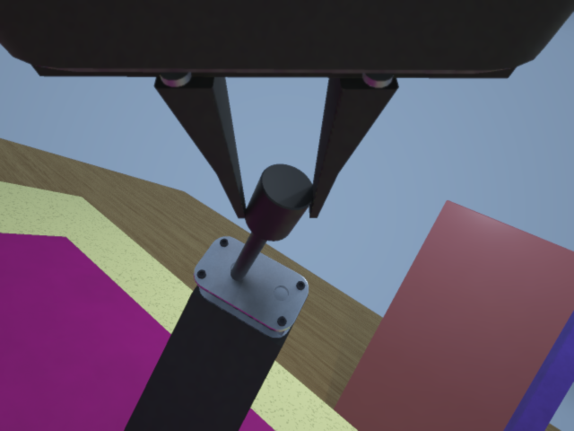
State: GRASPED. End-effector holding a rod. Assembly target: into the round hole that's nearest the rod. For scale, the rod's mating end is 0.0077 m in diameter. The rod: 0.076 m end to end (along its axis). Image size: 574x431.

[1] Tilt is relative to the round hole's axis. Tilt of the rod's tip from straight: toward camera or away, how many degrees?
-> Toward, 3.3°

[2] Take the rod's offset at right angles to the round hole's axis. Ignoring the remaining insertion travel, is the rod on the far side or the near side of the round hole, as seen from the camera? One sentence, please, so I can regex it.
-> It is on the near side.

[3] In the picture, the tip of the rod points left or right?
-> left

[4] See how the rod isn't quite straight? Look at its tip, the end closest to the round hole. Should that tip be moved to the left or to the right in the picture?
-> Right
